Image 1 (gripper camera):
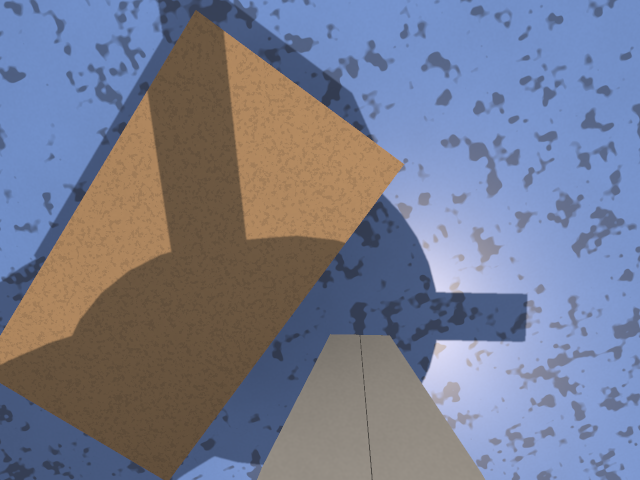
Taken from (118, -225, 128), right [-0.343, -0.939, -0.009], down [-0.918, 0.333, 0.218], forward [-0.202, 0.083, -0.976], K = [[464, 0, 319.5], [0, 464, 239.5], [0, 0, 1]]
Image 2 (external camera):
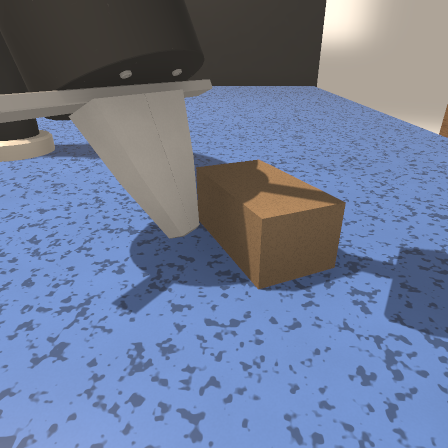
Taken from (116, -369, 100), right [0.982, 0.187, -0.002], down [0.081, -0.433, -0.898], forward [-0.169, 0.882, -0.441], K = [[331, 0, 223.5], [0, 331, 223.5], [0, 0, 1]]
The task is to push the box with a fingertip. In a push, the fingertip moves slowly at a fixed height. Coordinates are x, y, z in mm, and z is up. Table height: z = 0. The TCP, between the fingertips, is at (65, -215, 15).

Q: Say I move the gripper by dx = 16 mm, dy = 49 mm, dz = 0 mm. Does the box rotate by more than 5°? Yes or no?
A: Yes

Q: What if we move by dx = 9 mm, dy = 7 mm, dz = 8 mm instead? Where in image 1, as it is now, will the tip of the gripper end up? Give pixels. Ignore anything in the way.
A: (322, 337)
